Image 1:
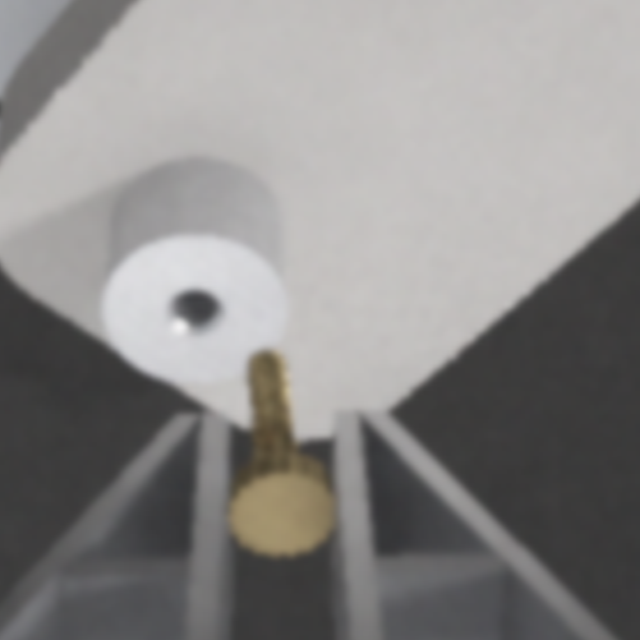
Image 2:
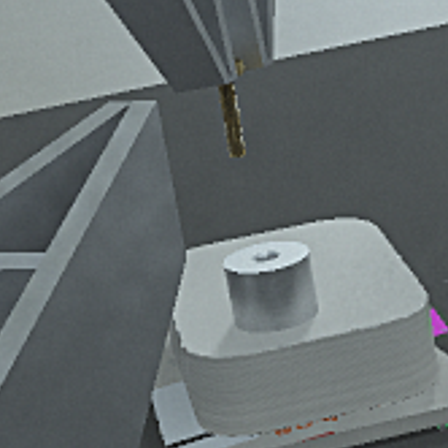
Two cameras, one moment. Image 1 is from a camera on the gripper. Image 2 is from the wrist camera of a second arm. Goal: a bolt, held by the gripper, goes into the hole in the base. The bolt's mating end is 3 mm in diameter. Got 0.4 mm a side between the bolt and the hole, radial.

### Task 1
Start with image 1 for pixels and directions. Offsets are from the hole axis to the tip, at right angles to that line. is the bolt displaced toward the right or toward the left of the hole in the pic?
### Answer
toward the right
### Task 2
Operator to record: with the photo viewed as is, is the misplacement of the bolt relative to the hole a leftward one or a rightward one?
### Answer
Rightward
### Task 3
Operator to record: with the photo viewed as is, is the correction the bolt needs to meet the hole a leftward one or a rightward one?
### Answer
Leftward
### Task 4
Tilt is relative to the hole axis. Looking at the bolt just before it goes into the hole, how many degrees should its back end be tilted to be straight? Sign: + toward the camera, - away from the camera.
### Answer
-3°
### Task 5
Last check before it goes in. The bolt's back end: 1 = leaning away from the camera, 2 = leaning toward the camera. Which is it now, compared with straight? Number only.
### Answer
2
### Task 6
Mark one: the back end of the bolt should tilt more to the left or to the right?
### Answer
left
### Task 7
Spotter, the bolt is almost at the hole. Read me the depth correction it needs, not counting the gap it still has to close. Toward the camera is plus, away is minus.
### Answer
-7.8 mm
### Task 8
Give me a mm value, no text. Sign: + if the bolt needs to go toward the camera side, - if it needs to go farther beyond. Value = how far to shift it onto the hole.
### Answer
-7.8
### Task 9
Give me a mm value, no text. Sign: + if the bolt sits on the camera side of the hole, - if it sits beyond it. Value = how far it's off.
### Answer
7.8
